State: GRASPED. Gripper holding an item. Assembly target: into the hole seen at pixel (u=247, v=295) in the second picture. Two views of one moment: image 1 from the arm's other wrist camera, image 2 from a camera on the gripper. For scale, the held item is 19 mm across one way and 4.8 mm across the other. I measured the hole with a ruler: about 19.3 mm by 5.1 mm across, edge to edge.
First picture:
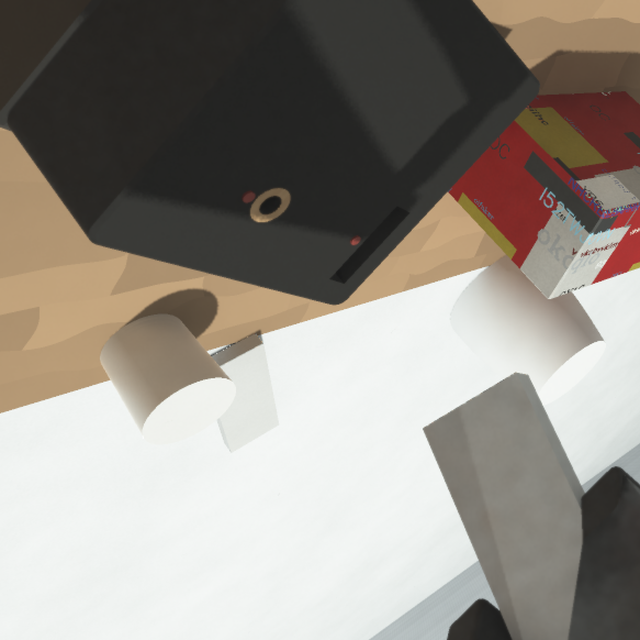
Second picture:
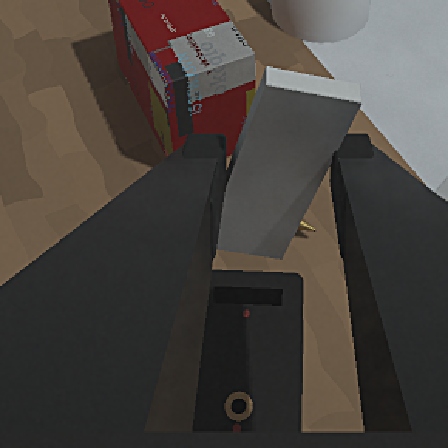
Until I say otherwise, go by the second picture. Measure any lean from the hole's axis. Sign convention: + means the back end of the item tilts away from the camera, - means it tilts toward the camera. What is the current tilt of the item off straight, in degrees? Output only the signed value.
-4
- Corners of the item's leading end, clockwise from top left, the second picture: (204, 229), (281, 241), (281, 259), (202, 247)
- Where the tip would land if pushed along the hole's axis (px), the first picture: (333, 234)
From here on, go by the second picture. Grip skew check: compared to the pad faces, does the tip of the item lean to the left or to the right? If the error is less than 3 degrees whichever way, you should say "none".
Left
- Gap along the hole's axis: 0.0410 m
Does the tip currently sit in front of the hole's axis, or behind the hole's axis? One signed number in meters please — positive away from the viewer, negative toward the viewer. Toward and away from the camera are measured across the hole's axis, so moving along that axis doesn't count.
-0.0115
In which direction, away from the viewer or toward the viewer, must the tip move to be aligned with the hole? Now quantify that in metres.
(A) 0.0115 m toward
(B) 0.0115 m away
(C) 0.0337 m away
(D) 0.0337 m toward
B
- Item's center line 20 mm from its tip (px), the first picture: (525, 512)
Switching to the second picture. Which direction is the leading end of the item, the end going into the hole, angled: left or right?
left
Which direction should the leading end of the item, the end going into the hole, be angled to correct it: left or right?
right
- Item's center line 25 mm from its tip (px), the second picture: (269, 183)
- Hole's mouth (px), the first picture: (370, 245)
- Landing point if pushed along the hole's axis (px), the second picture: (246, 335)
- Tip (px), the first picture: (474, 400)
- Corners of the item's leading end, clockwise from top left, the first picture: (422, 427), (515, 371), (527, 373), (436, 428)
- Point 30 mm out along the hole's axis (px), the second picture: (244, 231)
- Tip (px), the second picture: (242, 244)
